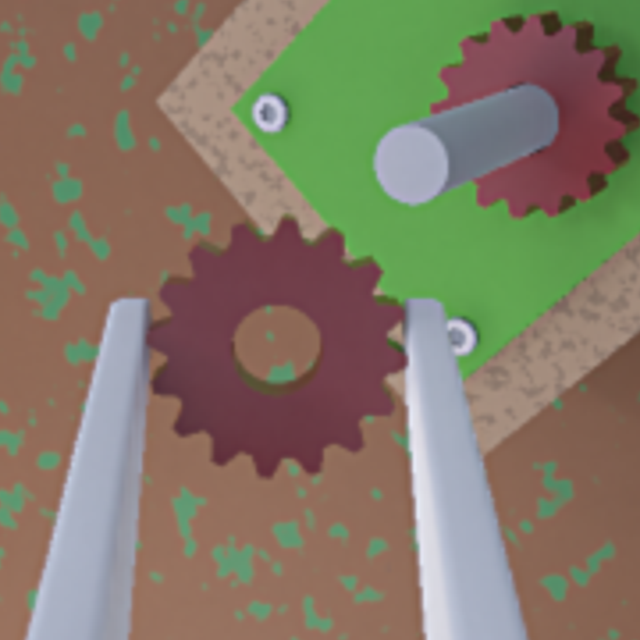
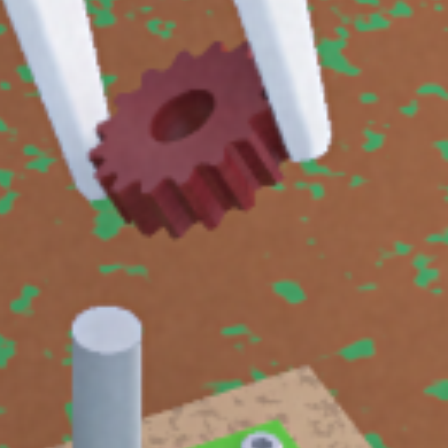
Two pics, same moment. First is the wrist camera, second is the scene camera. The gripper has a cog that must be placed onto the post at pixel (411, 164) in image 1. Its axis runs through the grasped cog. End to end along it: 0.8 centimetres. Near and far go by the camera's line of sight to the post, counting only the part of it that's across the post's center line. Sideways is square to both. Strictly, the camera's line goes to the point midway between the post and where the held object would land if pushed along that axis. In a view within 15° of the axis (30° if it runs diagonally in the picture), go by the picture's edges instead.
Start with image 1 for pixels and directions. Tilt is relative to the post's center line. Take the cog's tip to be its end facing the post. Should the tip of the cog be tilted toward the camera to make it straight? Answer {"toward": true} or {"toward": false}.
{"toward": true}

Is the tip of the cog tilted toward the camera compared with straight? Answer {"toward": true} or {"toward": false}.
{"toward": false}

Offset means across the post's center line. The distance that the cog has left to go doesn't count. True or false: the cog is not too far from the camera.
False

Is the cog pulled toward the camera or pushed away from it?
pushed

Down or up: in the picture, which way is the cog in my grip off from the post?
down

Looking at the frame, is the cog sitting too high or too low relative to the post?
Too low

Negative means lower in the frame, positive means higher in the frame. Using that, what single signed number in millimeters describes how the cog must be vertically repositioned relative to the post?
+11.1 mm
